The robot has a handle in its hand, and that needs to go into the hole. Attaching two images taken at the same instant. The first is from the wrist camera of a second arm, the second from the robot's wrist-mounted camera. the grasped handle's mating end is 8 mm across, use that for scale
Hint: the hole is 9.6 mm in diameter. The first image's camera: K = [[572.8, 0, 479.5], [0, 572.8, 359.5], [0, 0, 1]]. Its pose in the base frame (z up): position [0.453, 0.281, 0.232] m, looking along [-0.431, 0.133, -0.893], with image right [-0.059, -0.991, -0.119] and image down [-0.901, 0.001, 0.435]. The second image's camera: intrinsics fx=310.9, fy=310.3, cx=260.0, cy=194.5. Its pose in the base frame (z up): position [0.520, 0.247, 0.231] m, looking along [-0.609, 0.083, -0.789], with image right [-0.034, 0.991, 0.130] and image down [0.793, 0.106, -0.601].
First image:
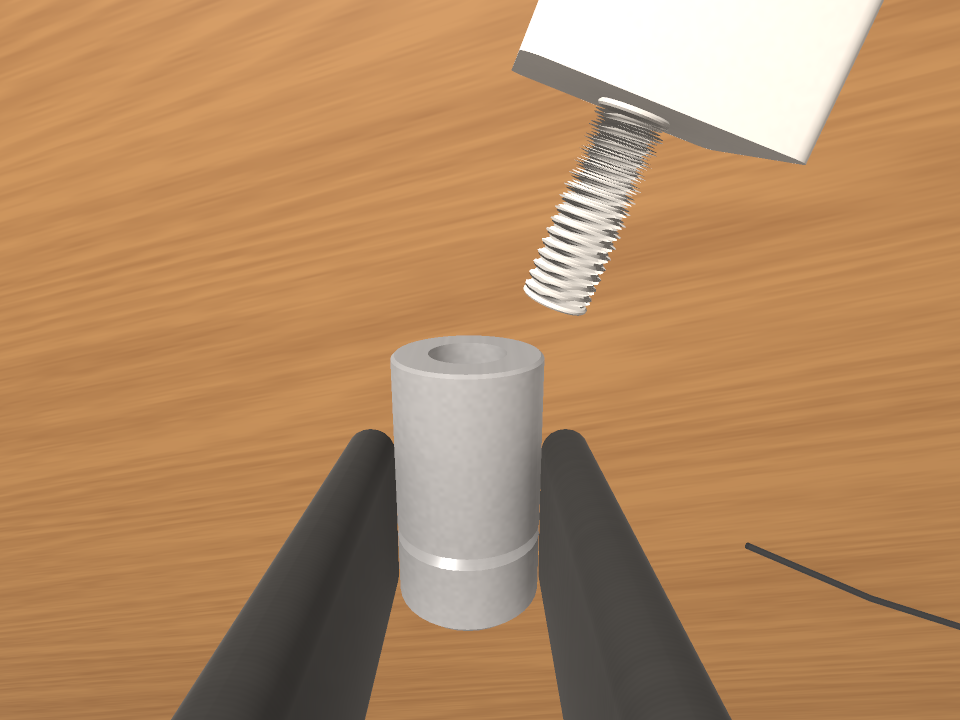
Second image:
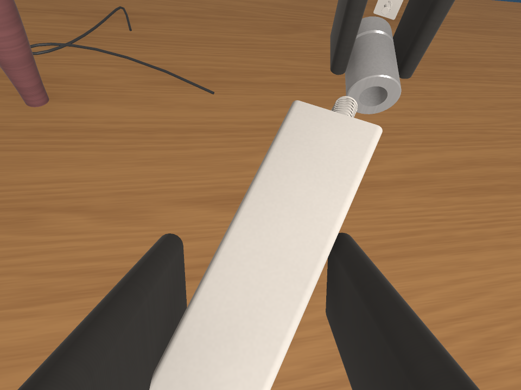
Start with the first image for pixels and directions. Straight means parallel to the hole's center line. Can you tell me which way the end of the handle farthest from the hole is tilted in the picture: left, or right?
Right

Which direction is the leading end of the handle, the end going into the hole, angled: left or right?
left

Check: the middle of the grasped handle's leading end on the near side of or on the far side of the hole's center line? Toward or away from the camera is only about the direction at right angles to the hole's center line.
near side

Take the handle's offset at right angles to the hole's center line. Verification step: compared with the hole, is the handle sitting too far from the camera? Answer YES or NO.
NO

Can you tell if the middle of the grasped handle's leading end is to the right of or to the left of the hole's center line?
right

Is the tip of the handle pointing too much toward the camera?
No

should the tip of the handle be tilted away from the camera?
no
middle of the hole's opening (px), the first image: (467, 352)
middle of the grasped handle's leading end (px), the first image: (553, 301)
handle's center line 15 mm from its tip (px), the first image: (608, 172)
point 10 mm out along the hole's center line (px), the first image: (467, 269)
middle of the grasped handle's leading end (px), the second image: (346, 105)
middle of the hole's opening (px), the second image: (373, 96)
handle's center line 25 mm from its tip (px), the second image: (323, 153)
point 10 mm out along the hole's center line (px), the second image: (375, 118)
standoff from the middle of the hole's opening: 6.5 mm
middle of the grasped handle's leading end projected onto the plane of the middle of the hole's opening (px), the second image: (345, 91)
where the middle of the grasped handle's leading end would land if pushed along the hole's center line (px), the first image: (551, 356)

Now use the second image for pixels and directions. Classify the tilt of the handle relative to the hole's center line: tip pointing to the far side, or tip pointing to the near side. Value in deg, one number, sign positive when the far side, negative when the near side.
13.4

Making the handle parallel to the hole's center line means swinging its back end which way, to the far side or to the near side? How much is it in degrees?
13.4° to the far side
